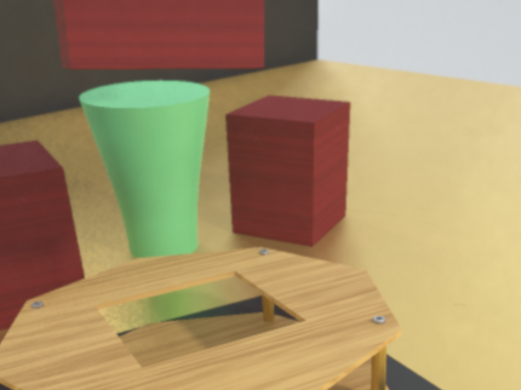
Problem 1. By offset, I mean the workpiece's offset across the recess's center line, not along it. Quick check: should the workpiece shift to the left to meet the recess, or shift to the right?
It should shift to the right.

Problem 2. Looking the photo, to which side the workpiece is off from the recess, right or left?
Left

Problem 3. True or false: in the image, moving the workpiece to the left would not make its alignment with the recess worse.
False

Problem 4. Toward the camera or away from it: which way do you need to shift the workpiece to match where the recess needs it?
Toward

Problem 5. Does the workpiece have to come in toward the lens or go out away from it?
in

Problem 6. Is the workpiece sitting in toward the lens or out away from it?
out

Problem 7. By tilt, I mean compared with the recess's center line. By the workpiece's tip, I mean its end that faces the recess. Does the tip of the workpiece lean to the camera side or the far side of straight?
It leans to the camera side, by 3.3°.

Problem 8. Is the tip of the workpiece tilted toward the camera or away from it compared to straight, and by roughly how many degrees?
Toward the camera, 3.3°

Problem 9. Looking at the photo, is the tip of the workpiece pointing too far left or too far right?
It's pointing too far left.

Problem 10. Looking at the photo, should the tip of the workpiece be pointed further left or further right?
It should be pointed further right.
